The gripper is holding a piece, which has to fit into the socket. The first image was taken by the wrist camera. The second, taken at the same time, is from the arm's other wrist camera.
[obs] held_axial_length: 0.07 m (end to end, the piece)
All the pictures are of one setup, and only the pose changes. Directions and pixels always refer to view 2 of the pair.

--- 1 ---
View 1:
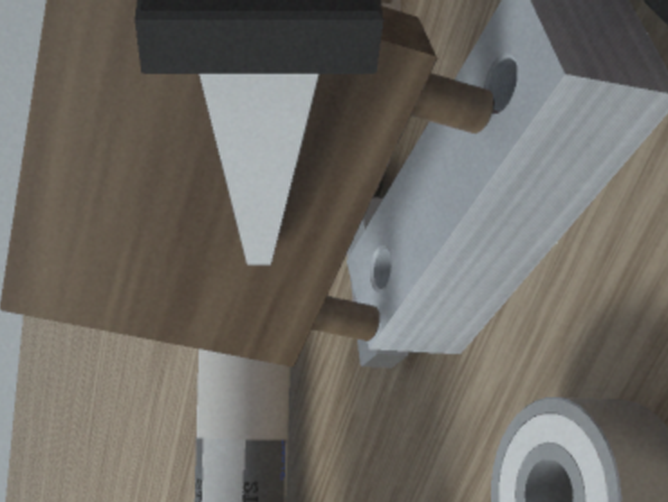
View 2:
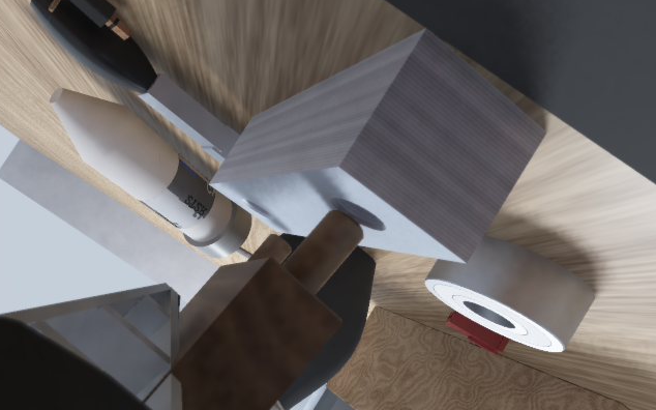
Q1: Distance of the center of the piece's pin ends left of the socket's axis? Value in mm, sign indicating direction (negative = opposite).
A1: -4.4
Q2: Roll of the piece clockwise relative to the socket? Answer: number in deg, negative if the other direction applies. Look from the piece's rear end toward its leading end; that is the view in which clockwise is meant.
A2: -12
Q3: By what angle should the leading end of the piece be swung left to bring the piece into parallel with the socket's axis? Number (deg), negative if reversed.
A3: 8
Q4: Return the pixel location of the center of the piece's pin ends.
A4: [307, 233]

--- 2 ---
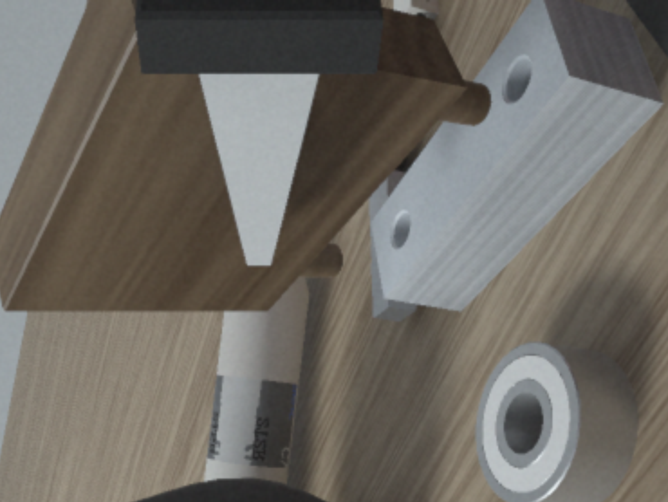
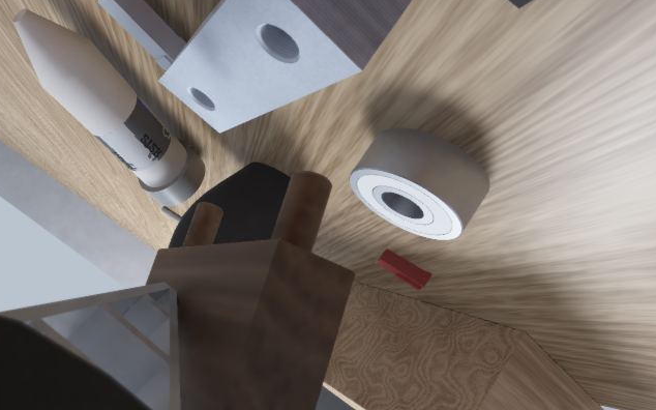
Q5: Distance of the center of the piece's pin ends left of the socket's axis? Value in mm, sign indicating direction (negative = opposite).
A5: -18.6
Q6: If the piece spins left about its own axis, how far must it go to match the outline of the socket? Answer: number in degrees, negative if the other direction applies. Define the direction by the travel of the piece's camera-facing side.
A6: 0
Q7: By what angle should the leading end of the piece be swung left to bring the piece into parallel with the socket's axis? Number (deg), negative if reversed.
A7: -16
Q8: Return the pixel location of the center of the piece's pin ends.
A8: [251, 195]

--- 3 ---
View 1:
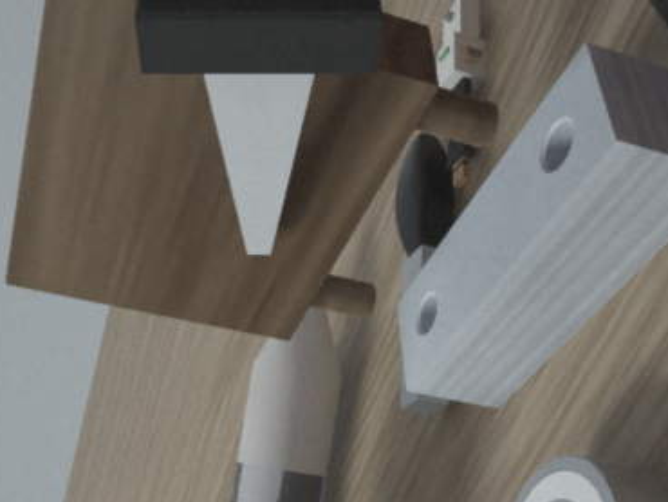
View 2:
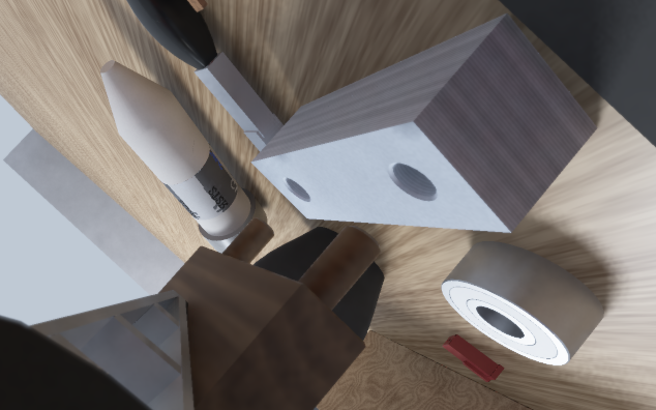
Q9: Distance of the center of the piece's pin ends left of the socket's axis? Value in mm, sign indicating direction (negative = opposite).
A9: 0.0
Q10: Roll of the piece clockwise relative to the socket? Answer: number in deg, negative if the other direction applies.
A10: 0
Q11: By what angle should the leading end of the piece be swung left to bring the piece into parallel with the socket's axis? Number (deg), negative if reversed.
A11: 0
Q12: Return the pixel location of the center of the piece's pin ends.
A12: [303, 229]

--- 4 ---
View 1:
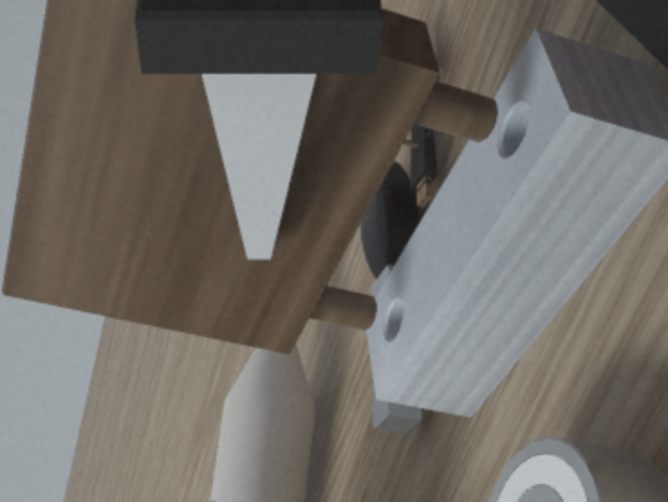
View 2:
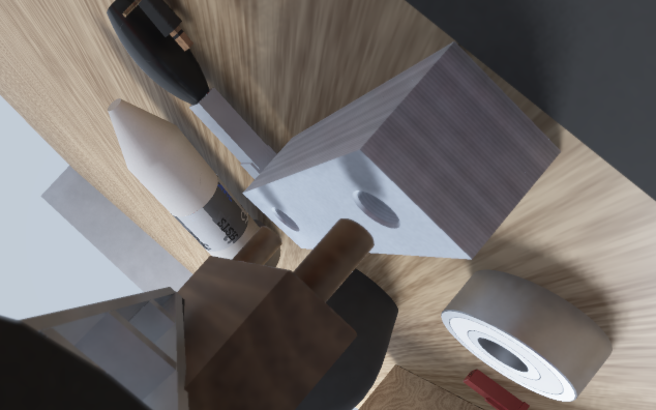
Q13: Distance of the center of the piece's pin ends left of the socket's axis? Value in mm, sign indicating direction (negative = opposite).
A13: -0.1
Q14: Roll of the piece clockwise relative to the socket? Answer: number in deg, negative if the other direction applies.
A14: 0
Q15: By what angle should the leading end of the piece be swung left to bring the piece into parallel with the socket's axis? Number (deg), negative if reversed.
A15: 0
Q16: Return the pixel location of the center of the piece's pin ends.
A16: [306, 232]

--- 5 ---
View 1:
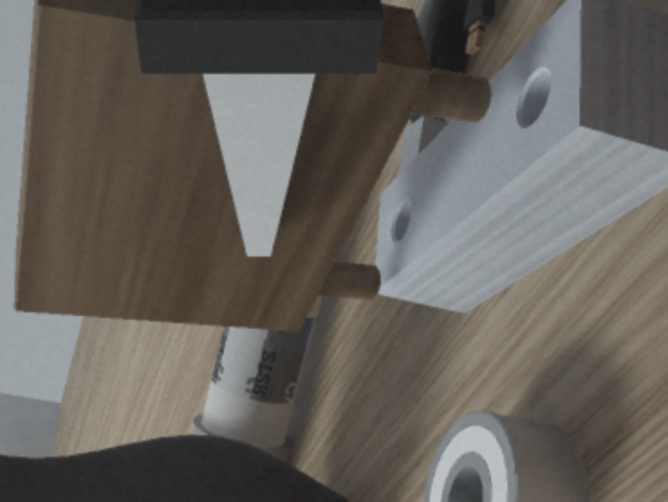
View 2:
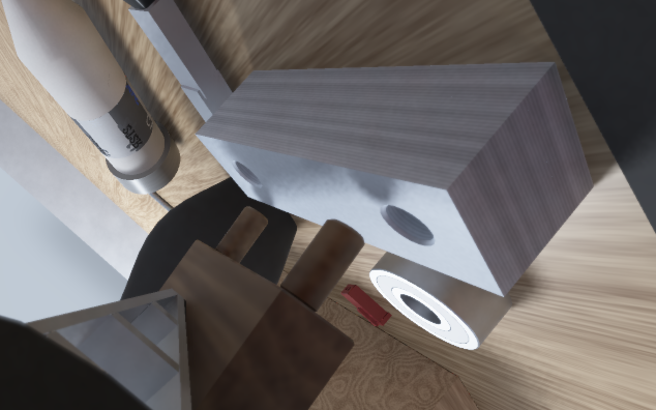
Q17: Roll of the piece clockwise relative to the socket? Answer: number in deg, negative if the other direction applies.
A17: -19
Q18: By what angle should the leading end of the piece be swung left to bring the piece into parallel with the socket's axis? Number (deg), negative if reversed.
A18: -6
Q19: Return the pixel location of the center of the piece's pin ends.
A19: [292, 219]

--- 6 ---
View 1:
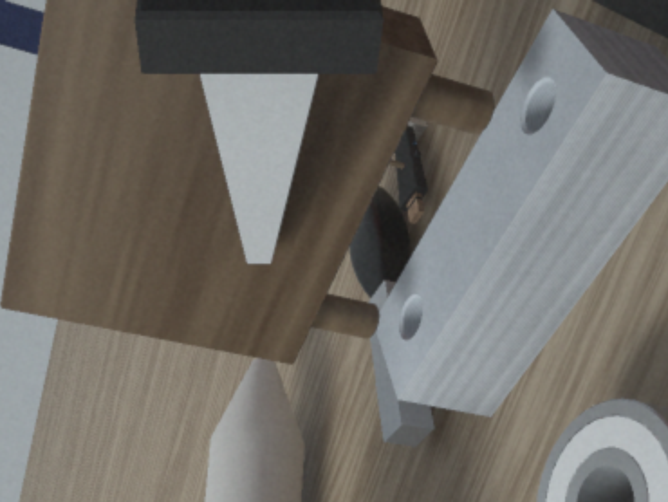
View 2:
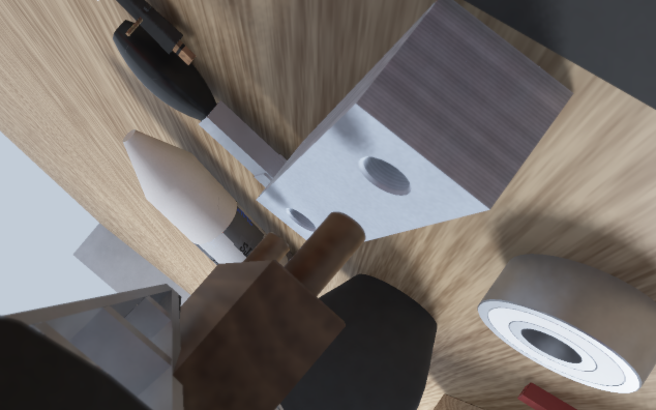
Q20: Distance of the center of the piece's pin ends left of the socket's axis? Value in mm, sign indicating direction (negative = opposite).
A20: 0.3
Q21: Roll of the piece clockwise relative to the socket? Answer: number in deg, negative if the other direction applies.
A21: 2
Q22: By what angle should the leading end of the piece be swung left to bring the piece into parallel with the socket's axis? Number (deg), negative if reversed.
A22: 3
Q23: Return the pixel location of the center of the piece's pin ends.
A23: [307, 233]
